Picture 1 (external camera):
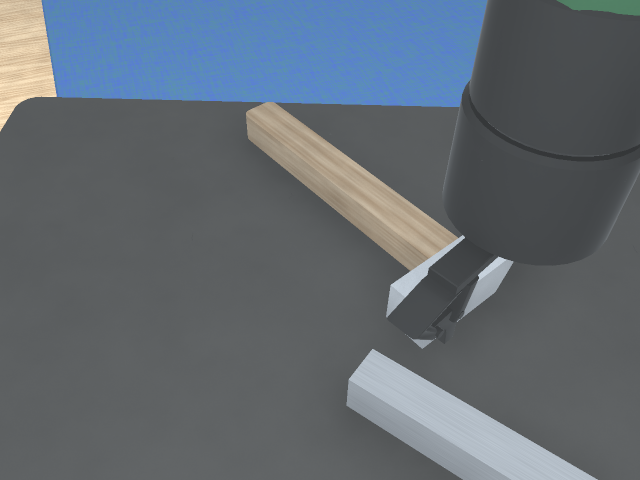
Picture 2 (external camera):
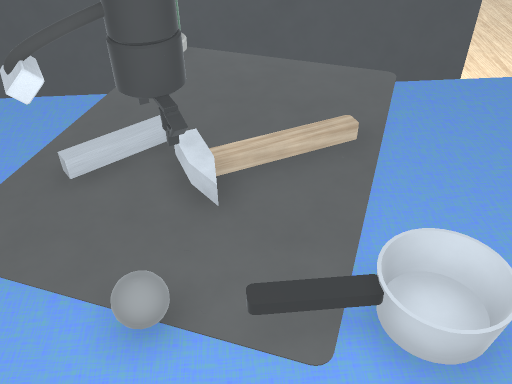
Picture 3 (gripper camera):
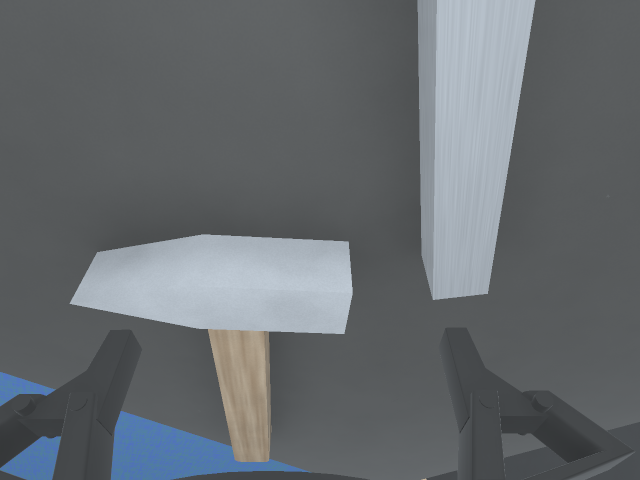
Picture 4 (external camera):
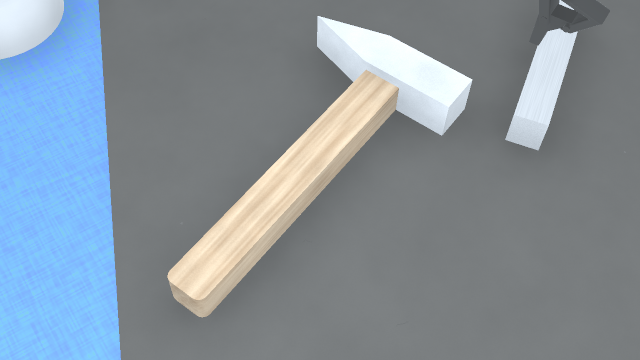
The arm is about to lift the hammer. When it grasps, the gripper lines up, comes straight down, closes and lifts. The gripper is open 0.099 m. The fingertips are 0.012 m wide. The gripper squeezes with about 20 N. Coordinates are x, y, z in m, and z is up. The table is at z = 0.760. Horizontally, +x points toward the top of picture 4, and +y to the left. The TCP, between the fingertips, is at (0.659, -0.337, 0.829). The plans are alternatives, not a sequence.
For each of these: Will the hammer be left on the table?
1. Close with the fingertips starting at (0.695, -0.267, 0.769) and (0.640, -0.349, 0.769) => Yes
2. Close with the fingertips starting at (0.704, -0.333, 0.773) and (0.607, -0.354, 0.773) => Yes
